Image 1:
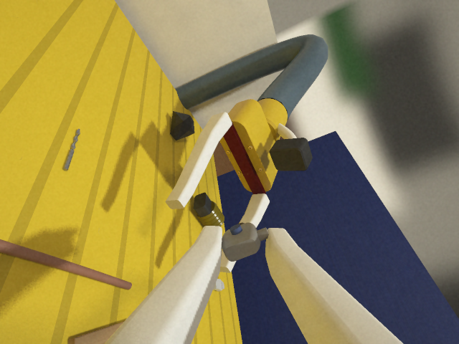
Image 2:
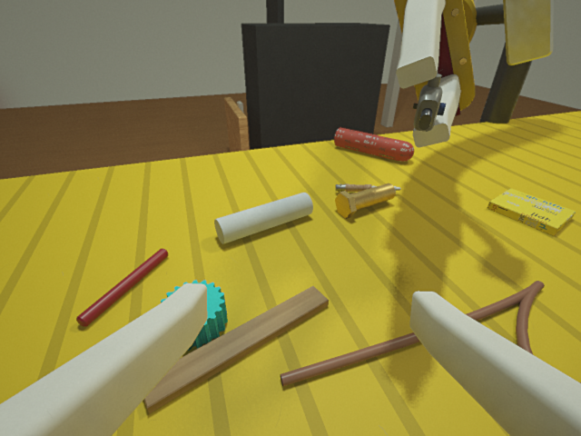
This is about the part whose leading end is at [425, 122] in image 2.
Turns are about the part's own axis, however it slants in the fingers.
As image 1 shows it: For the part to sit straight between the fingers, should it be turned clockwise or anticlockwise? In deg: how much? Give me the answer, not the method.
24° clockwise

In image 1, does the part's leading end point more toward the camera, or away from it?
away

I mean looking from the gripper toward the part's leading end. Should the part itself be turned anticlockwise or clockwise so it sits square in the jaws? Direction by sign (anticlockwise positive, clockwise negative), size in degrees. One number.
-24

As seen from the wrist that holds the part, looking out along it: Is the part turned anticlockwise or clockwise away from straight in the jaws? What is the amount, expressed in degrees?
24° anticlockwise
